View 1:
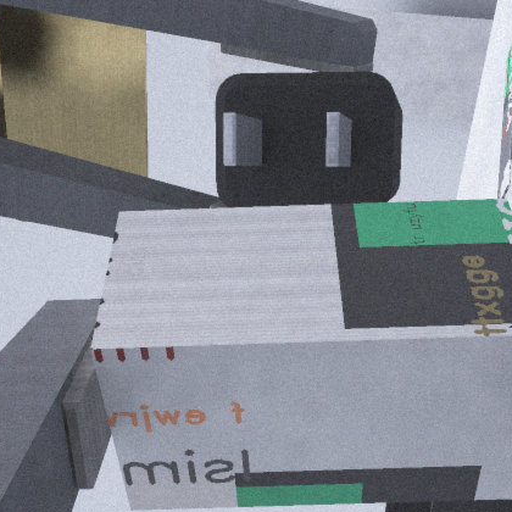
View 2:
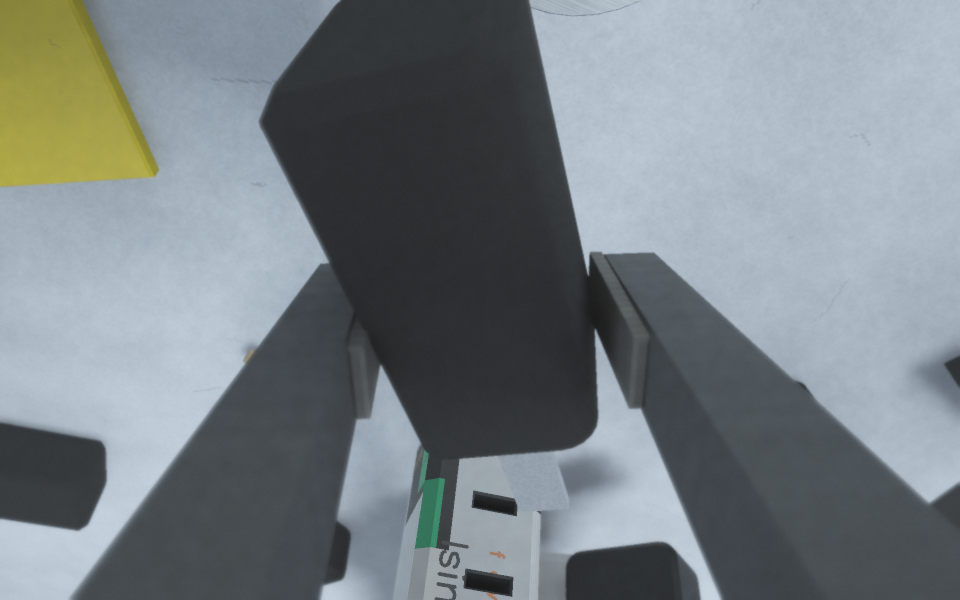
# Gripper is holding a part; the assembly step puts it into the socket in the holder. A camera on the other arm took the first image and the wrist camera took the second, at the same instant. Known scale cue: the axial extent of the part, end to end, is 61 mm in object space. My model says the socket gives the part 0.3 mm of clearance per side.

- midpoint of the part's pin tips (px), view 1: [280, 139]
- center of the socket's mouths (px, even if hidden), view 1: [260, 268]
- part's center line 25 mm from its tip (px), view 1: [307, 144]
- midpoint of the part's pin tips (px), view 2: [546, 465]
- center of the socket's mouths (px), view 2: [492, 541]
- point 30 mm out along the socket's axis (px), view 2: [556, 466]
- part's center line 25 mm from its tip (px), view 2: [501, 332]
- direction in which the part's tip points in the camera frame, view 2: [0.26, 0.75, 0.61]
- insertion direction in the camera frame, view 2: [-0.25, 0.59, 0.77]
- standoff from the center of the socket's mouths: 24.7 mm
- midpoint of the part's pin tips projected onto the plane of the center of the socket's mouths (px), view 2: [495, 526]
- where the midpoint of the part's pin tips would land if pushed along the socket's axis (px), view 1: [284, 263]

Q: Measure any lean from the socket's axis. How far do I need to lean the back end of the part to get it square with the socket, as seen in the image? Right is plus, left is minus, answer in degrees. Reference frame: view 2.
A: 29.5°

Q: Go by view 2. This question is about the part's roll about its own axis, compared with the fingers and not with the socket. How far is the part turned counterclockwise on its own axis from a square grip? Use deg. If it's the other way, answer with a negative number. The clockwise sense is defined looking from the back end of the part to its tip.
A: -8.3

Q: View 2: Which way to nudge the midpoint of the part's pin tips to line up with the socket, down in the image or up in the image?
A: down

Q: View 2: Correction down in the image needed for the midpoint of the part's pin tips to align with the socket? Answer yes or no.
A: yes

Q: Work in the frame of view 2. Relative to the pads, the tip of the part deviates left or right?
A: right

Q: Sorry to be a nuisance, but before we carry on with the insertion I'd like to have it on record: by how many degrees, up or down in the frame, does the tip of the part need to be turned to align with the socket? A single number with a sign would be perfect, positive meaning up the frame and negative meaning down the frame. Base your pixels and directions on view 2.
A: +12.7°

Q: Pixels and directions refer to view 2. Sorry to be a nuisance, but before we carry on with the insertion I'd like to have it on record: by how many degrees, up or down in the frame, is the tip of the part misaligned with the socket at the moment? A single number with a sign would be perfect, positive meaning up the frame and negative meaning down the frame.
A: -12.7°

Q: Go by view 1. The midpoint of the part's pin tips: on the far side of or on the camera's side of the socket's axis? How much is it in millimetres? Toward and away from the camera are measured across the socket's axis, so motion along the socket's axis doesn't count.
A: 0.5 mm to the camera's side

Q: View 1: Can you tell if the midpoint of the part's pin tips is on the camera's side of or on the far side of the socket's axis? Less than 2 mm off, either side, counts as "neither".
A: neither
